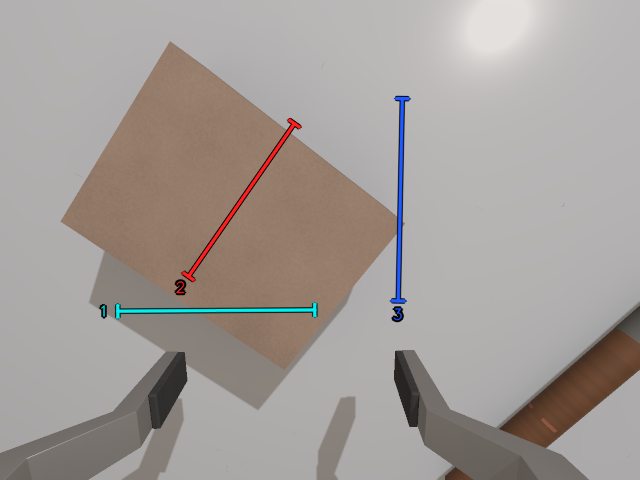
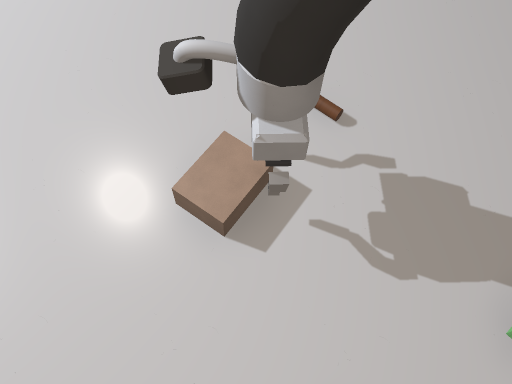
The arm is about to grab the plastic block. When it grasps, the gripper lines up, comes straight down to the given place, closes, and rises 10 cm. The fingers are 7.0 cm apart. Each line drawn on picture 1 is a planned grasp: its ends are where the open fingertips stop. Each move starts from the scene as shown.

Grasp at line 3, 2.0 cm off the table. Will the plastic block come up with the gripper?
No

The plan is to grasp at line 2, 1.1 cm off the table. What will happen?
It's held firmly, and lifts cleanly.
